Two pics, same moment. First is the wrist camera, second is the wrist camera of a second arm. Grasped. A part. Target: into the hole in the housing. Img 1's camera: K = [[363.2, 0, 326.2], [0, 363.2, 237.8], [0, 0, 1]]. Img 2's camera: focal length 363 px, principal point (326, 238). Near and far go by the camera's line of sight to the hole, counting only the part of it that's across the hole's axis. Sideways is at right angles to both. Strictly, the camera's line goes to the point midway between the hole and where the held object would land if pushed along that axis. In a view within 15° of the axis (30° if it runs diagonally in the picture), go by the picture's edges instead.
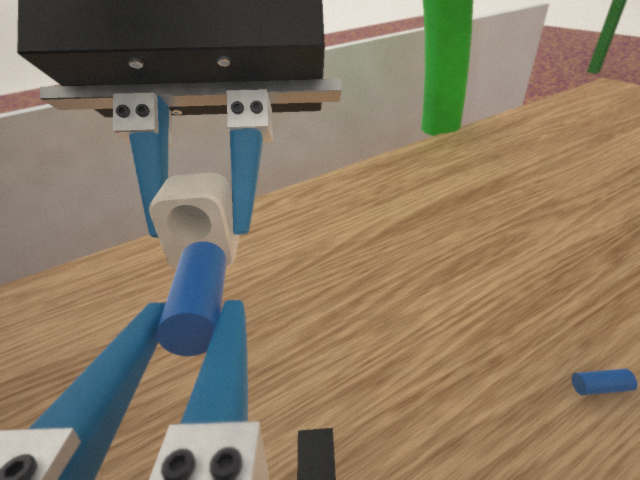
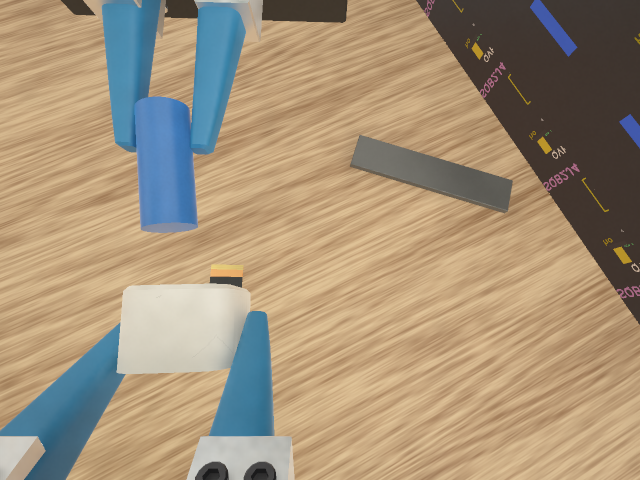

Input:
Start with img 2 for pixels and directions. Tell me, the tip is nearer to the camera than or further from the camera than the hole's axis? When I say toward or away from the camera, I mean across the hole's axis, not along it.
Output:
Further
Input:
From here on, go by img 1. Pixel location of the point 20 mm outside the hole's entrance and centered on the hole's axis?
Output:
(176, 253)
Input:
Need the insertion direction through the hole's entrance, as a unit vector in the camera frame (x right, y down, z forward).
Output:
[-0.09, -0.55, 0.83]
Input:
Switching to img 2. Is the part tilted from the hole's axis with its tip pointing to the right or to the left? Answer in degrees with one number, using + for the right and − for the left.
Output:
6.1
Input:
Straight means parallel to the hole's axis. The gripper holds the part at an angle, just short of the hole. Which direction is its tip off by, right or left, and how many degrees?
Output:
Right, 6.1 degrees
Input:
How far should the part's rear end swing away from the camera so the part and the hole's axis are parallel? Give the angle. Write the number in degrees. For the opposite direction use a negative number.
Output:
1.4
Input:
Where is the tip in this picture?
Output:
(170, 228)
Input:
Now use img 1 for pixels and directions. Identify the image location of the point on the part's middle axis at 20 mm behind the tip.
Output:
(196, 294)
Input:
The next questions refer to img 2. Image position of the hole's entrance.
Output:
(187, 286)
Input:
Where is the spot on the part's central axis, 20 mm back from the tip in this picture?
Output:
(166, 164)
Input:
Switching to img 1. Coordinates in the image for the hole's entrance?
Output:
(189, 223)
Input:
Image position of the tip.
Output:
(203, 260)
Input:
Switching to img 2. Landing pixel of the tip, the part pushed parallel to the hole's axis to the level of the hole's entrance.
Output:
(166, 288)
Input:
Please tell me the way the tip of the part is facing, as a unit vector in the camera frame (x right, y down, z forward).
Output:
[0.11, 0.99, -0.13]
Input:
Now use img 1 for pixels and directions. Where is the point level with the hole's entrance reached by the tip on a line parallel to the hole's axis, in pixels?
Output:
(212, 233)
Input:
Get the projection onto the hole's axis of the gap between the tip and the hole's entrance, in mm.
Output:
18.3 mm
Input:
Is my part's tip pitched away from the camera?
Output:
Yes.
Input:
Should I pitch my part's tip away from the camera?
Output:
No.
